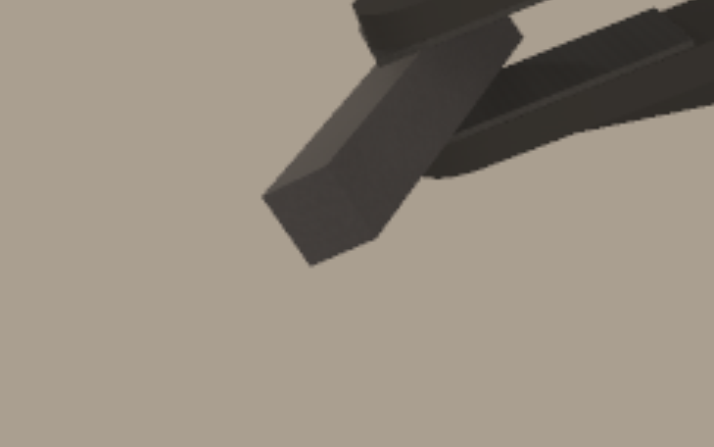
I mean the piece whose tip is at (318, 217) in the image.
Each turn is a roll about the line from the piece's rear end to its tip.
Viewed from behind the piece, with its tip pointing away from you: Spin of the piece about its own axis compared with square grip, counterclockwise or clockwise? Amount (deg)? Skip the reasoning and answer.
clockwise, 15 deg

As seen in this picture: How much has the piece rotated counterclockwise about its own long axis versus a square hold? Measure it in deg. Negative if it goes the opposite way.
15

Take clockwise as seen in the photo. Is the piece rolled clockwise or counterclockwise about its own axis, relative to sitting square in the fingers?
counterclockwise
